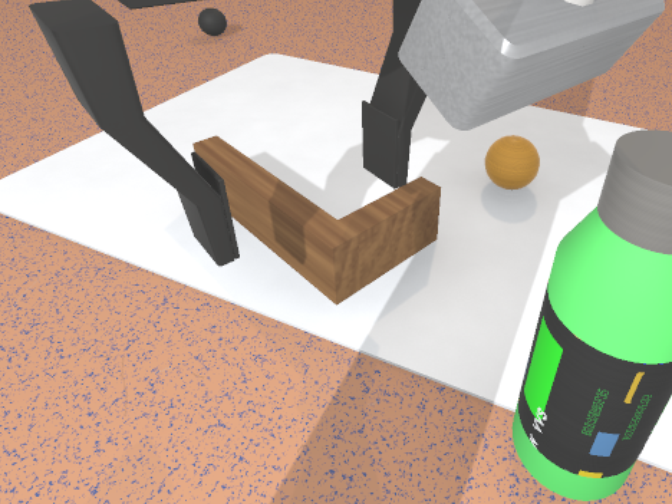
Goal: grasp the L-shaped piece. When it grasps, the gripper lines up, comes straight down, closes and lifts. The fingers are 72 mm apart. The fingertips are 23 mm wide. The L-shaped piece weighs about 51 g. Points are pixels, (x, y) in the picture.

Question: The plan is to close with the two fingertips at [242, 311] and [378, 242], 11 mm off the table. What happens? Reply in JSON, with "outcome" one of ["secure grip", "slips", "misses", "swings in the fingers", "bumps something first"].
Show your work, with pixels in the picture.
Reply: Way in: a finger hits the L-shaped piece at [392, 215].
Answer: {"outcome": "bumps something first"}
